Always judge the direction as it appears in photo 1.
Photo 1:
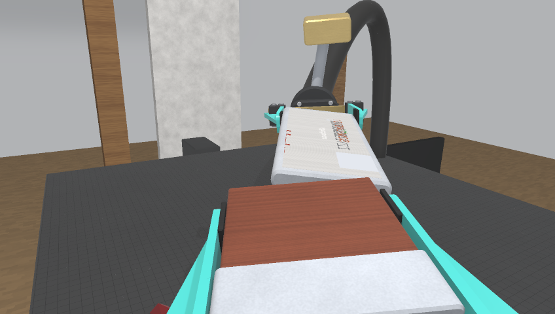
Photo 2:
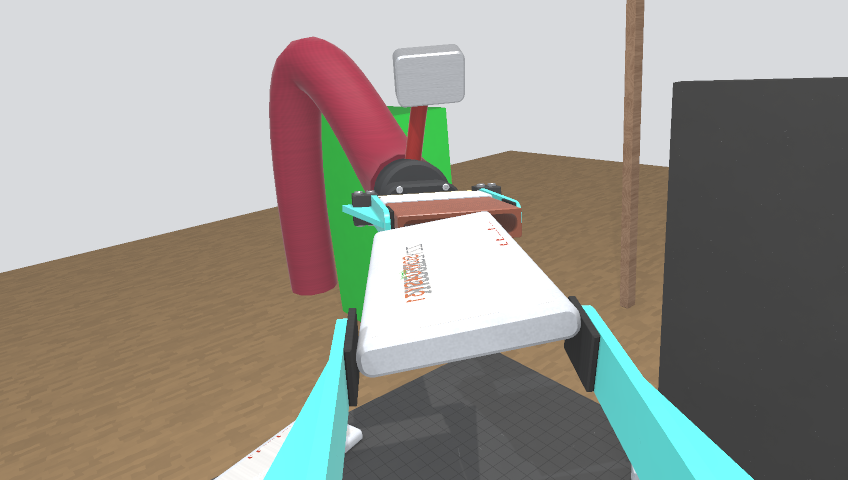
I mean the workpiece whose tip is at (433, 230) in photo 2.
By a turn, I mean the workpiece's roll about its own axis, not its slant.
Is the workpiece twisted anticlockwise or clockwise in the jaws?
clockwise

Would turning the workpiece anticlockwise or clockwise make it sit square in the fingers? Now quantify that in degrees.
anticlockwise, 9°
